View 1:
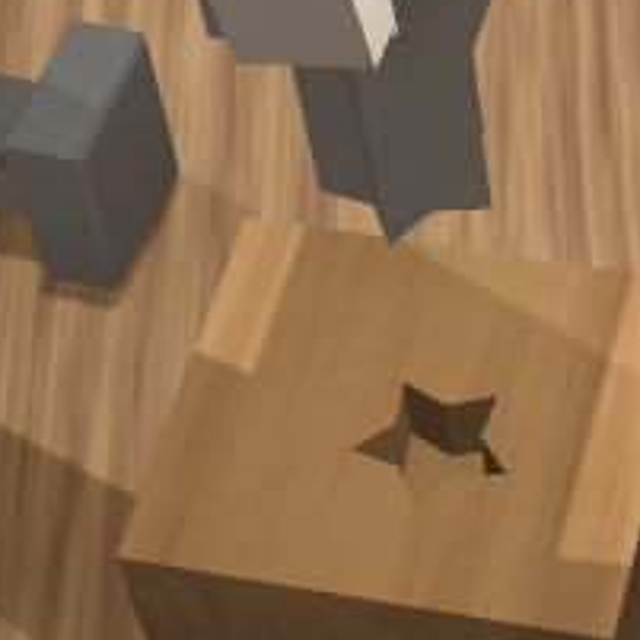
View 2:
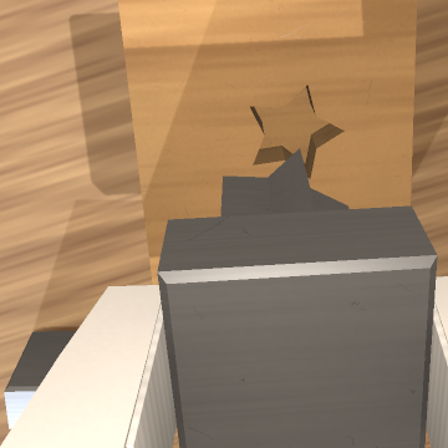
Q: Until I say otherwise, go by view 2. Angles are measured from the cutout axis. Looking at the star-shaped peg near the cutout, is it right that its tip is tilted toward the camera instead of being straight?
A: Yes
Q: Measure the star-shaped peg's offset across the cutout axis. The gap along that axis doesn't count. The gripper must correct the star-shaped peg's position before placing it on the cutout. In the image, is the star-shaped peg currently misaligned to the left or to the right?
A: To the left
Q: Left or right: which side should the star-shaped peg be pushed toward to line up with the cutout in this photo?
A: right
